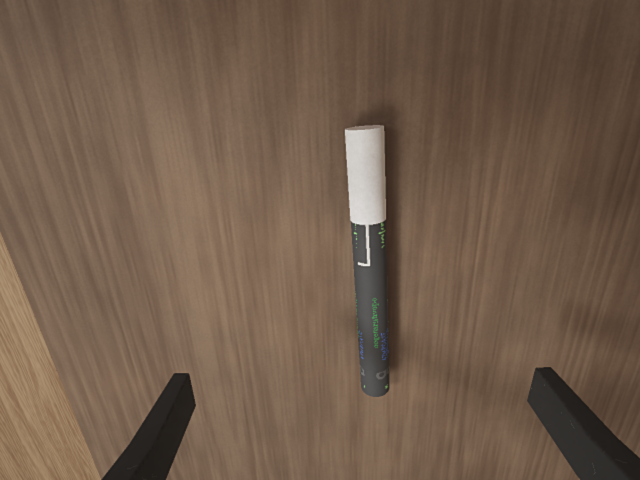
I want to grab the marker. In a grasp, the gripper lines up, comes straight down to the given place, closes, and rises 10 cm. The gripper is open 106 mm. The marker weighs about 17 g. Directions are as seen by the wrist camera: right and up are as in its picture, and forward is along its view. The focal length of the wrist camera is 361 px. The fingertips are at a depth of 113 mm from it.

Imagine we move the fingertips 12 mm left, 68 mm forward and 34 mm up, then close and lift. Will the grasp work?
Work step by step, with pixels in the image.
Open fingertips: (215, 267) and (426, 263)
Their height above the table: 2 mm
Way in: clear.
The fingers overlap it by 14 mm from their tips.
Width at the pads: 15 mm
Once gripped, the pads press on it head-on.
Weight: about 17 g
Center of mass: (370, 275), 3 mm horizontally from the middle of where it's gripped
The pads can hold that.
Answer: Yes.

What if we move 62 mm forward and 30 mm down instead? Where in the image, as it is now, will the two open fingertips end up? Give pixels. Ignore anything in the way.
(237, 398) and (455, 395)

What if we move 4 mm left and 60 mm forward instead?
(229, 338) and (449, 334)
